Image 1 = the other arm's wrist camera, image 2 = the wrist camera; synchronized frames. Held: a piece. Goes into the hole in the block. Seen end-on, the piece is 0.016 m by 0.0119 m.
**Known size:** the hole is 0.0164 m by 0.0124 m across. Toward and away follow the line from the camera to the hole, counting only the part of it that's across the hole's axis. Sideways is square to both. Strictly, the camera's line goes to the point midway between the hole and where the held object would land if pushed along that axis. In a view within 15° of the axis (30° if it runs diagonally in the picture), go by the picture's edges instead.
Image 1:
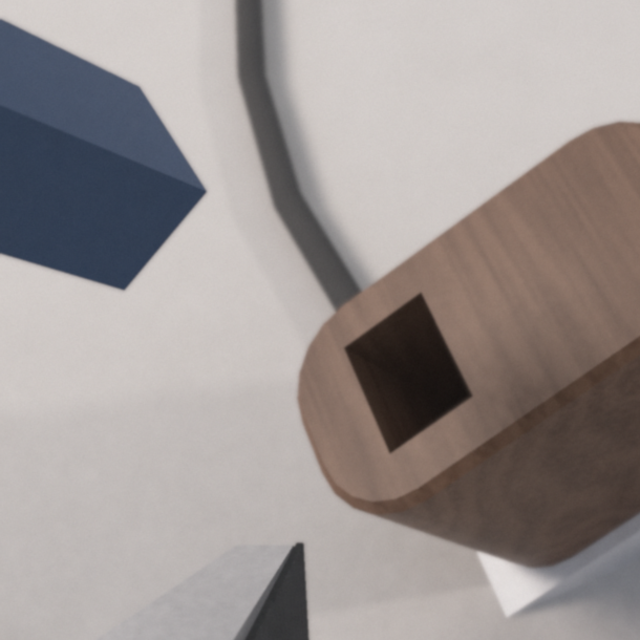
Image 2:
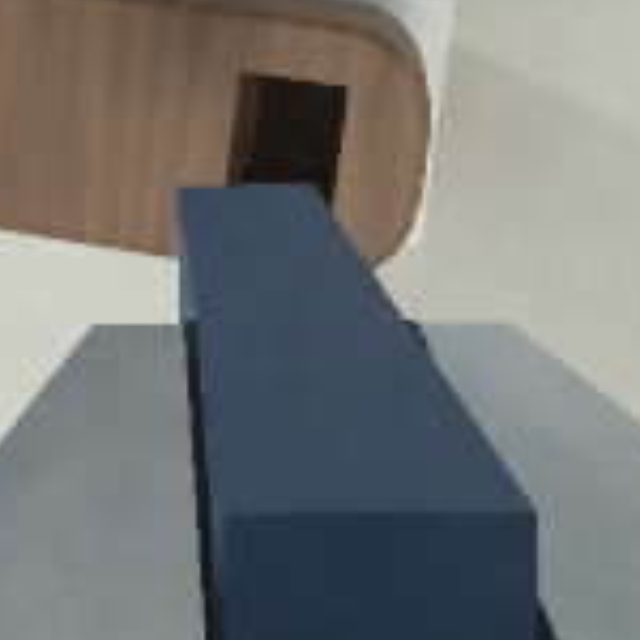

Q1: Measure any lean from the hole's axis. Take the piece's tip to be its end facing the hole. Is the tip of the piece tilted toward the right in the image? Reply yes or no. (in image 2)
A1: no

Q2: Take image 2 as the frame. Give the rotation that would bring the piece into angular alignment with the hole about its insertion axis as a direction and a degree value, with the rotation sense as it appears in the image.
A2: clockwise 8 deg

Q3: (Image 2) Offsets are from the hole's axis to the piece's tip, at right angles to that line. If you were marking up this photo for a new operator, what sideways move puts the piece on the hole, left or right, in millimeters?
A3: Right, 0.6 mm

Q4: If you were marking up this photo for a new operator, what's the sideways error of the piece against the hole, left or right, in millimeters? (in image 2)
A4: Left, 0.6 mm

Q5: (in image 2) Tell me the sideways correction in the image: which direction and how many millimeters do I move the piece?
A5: Right, 0.6 mm

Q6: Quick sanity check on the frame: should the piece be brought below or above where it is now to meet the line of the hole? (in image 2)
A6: Above

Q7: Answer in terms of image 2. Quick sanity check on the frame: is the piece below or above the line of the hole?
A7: Below
